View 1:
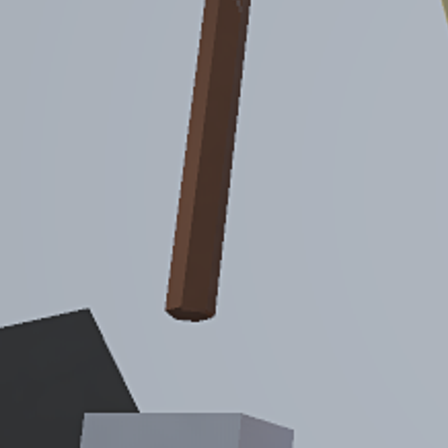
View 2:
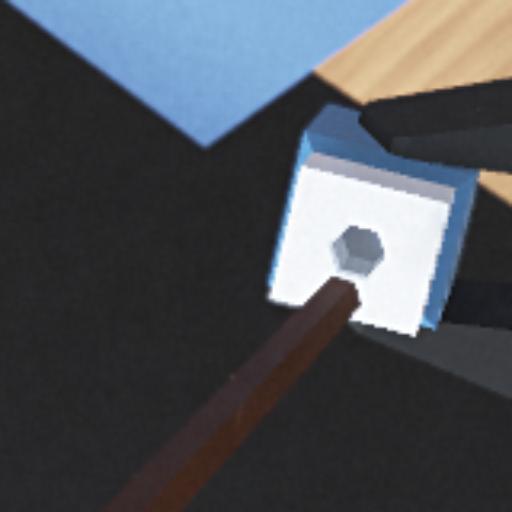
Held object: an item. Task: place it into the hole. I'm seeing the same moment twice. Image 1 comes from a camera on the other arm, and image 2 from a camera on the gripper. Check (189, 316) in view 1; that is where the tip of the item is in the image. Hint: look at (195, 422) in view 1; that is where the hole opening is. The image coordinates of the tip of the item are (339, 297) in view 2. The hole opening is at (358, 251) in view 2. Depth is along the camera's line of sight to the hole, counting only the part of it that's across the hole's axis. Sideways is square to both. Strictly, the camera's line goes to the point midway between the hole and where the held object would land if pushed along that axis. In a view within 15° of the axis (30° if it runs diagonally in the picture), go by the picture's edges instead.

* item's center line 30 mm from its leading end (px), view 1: (223, 41)
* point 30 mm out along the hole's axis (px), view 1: (229, 120)
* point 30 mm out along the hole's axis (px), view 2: (303, 346)
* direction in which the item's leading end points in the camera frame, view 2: [0.15, -0.21, 0.96]
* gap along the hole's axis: 10.0 mm
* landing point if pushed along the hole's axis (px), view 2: (356, 267)
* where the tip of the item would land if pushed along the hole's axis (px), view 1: (177, 422)
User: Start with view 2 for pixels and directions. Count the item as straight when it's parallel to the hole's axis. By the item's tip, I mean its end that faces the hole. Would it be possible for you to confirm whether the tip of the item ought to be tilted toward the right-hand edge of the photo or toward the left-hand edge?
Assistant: It ought to be tilted toward the left-hand edge.
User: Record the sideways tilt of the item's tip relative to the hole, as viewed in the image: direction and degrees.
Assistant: Right, 5.3°
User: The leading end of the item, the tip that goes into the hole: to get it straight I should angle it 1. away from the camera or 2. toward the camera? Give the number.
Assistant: 1
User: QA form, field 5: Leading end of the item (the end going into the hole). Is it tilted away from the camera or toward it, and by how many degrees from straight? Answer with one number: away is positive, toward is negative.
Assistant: -3.9°
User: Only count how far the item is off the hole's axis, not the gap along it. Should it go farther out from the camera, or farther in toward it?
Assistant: Farther in toward the camera, 1.6 mm.
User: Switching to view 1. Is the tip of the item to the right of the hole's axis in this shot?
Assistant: no
